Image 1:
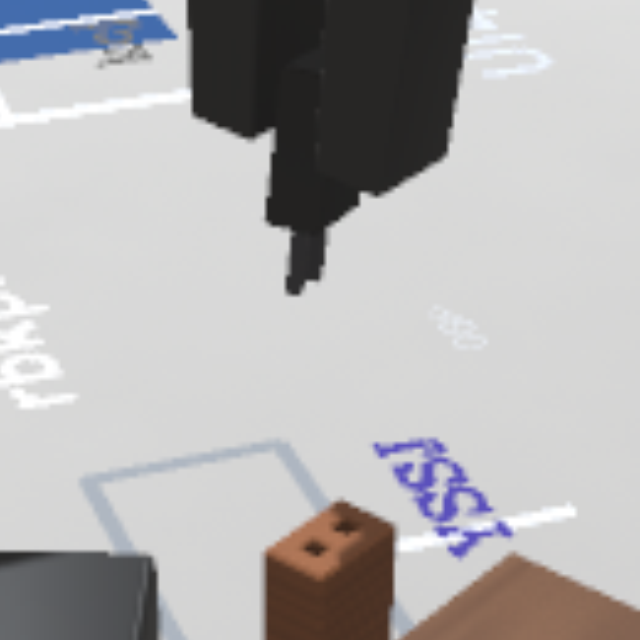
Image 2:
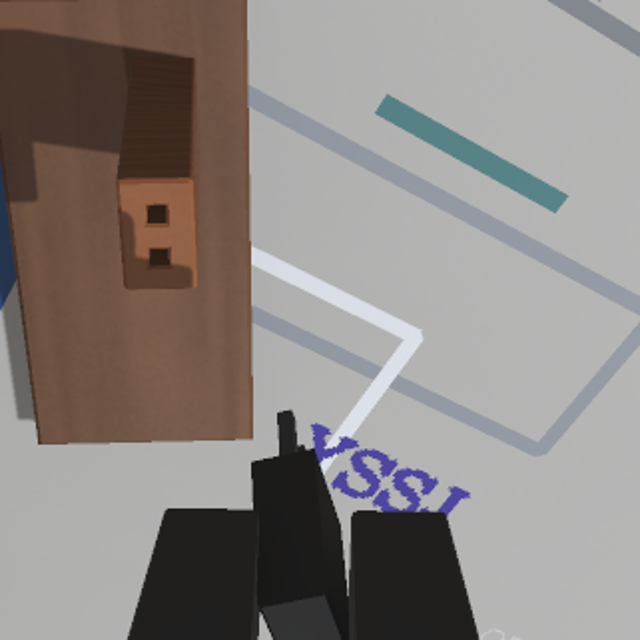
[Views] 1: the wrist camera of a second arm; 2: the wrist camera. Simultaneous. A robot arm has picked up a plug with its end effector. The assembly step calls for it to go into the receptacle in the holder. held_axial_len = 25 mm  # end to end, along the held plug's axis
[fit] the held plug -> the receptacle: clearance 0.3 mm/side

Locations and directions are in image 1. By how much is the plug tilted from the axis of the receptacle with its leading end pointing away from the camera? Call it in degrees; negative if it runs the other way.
-7.0
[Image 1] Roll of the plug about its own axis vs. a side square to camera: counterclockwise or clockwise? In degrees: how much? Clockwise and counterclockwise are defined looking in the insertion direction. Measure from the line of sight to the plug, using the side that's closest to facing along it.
Unclear from this view: somewhere between 26.0° clockwise and 7.0° counterclockwise. I'd look again from closer, or from another side.
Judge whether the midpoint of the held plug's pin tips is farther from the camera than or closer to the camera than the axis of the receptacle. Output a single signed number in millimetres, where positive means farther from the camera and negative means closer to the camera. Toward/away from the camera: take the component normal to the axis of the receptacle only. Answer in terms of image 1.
17
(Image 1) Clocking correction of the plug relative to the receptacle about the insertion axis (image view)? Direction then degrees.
CW 14.9 deg
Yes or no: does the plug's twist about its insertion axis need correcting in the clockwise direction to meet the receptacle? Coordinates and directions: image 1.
Yes
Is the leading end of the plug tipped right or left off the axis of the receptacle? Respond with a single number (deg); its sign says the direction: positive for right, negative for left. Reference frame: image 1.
-4.9
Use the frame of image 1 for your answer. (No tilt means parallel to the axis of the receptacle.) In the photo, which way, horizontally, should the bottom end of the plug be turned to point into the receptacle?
Right
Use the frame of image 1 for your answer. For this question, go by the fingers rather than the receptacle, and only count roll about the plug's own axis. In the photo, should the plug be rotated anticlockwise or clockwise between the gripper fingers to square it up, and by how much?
It should be rotated 14.2° clockwise between the fingers.
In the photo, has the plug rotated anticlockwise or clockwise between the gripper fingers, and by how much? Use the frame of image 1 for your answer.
It has rotated 14.2° anticlockwise between the fingers.
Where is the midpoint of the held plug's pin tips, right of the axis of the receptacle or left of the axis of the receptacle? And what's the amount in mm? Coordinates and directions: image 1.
4 mm left
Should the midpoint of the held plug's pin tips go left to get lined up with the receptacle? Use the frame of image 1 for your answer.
no
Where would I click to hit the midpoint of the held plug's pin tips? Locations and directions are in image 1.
(303, 285)
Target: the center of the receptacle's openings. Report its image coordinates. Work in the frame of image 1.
(331, 536)
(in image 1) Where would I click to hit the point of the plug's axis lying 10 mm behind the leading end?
(314, 197)
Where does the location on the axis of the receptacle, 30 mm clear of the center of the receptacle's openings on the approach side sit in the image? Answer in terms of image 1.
(339, 286)
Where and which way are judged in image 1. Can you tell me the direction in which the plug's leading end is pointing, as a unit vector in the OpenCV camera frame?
[-0.12, 0.89, 0.44]
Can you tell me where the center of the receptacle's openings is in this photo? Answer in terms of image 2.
(157, 237)
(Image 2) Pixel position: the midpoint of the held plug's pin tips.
(292, 434)
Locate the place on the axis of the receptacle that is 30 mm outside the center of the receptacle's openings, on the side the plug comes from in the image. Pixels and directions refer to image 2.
(147, 396)
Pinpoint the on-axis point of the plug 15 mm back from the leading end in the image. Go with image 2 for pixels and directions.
(301, 547)
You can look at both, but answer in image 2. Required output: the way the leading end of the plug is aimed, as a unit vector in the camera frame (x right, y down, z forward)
[-0.04, -0.72, 0.70]
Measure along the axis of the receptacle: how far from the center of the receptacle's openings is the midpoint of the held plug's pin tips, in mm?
20 mm
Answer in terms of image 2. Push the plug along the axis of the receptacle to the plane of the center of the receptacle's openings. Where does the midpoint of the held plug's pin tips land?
(283, 326)
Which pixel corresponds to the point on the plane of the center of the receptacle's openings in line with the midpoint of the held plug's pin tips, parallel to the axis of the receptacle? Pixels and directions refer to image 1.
(299, 446)
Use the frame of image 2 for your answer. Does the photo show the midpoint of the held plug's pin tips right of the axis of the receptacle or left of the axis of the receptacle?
right
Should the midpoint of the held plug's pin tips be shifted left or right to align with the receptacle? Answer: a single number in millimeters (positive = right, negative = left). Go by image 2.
-14
